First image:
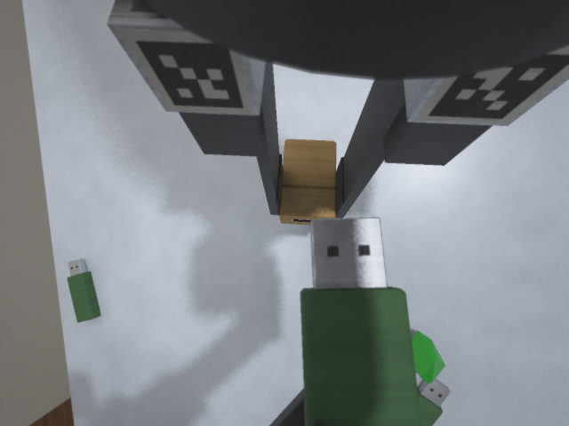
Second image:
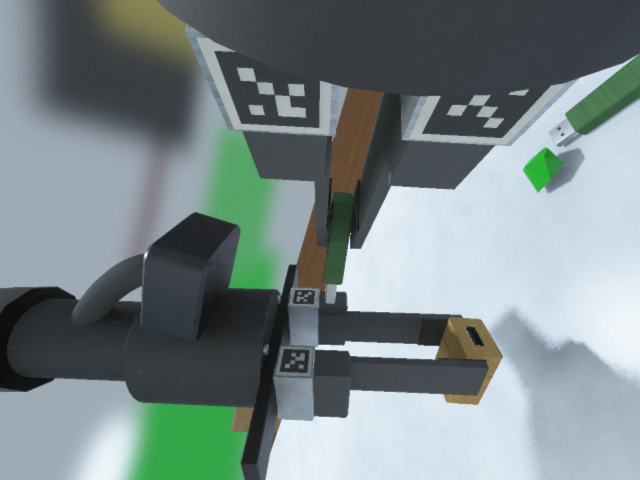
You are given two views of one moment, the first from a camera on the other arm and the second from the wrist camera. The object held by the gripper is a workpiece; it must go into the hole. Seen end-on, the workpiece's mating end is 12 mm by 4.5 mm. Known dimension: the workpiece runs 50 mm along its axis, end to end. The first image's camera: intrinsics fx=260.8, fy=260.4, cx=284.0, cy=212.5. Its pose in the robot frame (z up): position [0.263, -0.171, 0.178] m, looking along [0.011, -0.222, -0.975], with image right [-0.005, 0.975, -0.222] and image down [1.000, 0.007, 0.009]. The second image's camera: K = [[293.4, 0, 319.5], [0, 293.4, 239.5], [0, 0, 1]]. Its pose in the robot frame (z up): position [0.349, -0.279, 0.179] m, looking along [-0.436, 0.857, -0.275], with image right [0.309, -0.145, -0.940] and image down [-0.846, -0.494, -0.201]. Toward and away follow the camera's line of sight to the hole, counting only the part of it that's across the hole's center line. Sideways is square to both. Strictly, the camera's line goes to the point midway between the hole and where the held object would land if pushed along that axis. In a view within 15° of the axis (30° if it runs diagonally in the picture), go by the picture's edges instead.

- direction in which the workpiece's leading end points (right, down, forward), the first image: [-0.03, -0.98, 0.21]
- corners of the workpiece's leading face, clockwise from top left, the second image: (325, 289), (334, 289), (334, 304), (325, 303)

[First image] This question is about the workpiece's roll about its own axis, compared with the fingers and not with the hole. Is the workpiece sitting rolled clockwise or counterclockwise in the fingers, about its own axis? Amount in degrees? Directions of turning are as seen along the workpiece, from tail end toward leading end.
0°
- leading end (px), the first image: (343, 220)
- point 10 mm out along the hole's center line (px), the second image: (480, 321)

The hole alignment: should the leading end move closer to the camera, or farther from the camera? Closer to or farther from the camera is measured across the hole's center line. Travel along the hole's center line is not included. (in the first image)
farther

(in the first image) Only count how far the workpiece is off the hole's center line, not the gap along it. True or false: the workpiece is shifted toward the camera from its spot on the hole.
True
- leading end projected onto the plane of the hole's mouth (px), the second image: (327, 321)

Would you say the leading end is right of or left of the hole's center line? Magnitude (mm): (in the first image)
10 mm right

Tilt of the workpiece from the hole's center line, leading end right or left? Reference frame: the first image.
left
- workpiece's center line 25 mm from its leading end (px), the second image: (335, 250)
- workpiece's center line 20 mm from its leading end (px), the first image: (352, 338)
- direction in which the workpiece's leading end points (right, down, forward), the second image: [-0.10, 0.91, 0.41]

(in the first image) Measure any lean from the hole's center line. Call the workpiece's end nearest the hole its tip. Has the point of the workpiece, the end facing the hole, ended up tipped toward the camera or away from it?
Toward the camera

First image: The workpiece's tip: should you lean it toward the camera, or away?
away
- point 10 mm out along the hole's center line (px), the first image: (305, 241)
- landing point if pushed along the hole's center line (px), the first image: (344, 138)
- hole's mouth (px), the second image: (474, 335)
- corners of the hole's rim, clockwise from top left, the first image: (293, 219), (319, 220), (318, 222), (293, 221)
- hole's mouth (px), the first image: (306, 220)
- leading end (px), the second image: (329, 296)

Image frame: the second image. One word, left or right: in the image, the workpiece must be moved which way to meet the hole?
right
